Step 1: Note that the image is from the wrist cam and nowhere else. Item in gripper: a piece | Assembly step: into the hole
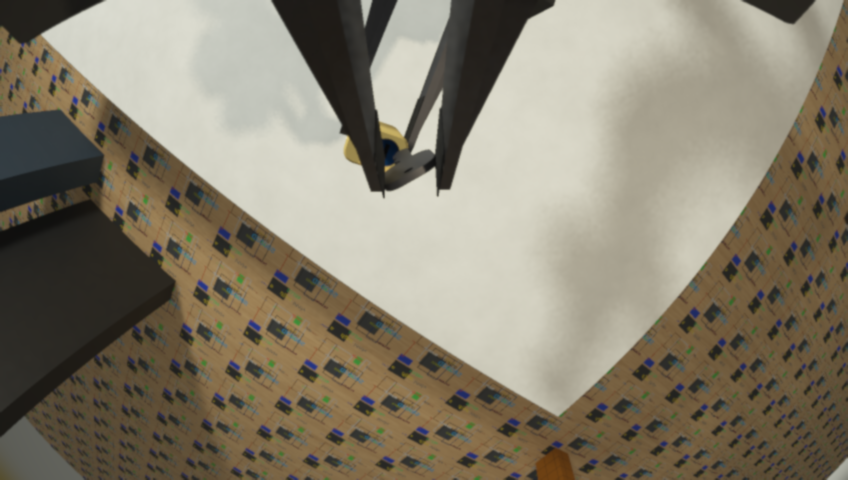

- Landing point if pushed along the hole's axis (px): x=399, y=151
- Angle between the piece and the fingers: 40 degrees
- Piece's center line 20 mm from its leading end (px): x=404, y=160
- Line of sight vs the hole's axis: 10 degrees
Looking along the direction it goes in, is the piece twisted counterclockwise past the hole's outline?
No.
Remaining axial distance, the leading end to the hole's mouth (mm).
Hard to tell when looking along the axis: probably 0 to 10 mm. A look from the side would help.
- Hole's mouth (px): x=385, y=152
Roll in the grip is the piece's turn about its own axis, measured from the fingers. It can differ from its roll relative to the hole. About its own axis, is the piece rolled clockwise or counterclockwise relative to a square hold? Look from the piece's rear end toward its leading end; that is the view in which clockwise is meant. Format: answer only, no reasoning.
Counterclockwise
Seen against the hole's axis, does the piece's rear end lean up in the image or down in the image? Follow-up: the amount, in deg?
0 degrees
